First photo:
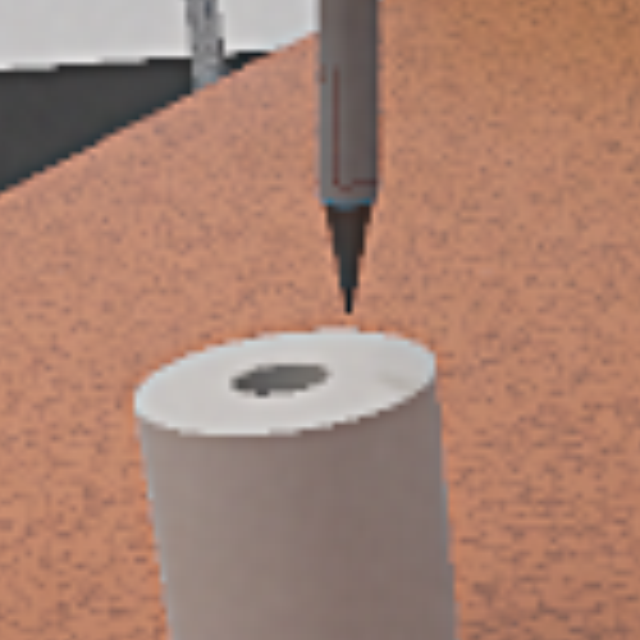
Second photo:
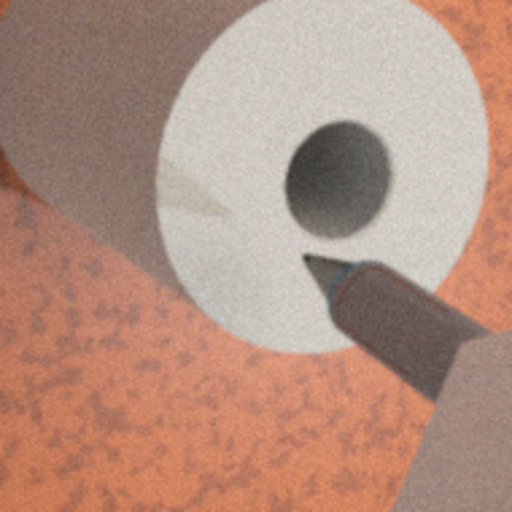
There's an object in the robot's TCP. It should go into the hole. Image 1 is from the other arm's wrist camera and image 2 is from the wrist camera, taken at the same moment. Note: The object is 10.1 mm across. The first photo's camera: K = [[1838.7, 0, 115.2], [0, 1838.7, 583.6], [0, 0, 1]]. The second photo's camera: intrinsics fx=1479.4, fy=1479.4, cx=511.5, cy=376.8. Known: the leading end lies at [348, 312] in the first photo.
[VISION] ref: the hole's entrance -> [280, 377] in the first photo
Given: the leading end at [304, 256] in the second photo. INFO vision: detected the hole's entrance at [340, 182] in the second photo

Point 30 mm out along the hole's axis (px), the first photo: [260, 207]
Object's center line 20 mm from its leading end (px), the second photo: [364, 299]
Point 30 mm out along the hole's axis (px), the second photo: [458, 238]
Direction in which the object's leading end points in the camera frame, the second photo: [-0.48, -0.32, 0.81]
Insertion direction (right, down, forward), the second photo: [-0.58, -0.33, 0.74]
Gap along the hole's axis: 9.8 mm
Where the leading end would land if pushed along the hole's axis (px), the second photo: [271, 237]
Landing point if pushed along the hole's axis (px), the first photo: [353, 366]
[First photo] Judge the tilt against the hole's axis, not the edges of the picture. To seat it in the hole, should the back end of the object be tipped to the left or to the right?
left
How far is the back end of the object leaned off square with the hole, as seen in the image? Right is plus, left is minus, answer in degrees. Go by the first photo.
5°
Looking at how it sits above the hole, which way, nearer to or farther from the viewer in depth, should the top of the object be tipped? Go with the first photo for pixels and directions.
Away from the viewer
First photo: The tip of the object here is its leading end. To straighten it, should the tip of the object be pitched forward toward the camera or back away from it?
The tip should be pitched forward toward the camera.
